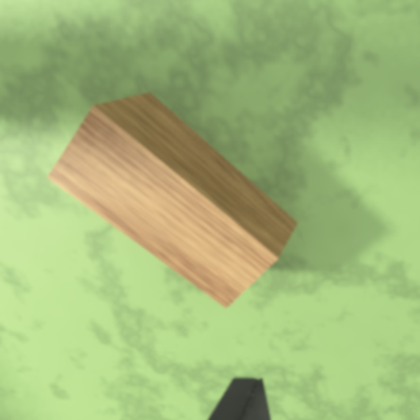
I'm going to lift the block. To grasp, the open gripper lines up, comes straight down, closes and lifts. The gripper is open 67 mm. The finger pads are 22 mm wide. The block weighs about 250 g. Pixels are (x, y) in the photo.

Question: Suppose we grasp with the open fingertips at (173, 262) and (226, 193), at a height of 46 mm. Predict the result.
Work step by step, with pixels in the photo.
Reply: Way in: clear.
The fingers overlap it by 13 mm from their tips.
Width at the pads: 57 mm
Once gripped, the pads press on it head-on.
Weight: about 250 g
Center of mass: (189, 203), 16 mm horizontally from the middle of where it's gripped
The pads can hold that.
Answer: It's held firmly, and lifts cleanly.
